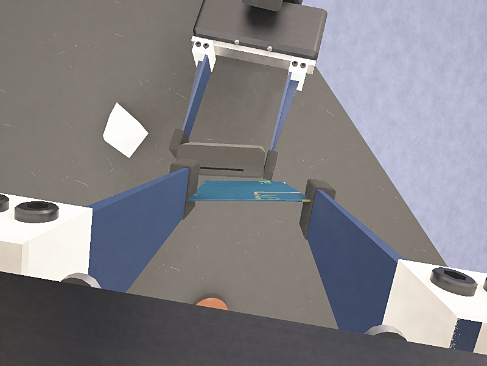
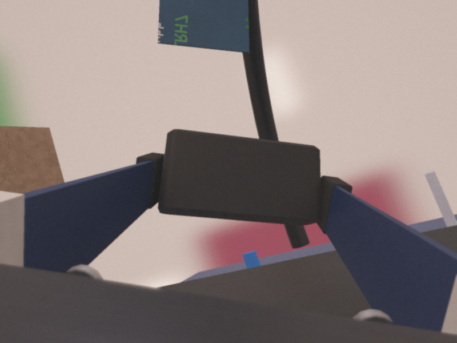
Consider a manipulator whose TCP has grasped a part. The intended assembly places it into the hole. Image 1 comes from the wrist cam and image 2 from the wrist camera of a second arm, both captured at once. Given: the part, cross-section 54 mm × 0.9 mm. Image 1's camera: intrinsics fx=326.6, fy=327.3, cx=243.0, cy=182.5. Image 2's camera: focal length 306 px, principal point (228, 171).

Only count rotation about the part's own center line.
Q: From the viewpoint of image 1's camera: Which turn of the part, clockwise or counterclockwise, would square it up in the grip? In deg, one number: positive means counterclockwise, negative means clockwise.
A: -8
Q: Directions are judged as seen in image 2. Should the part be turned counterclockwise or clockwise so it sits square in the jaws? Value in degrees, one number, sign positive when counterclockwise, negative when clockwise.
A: 8
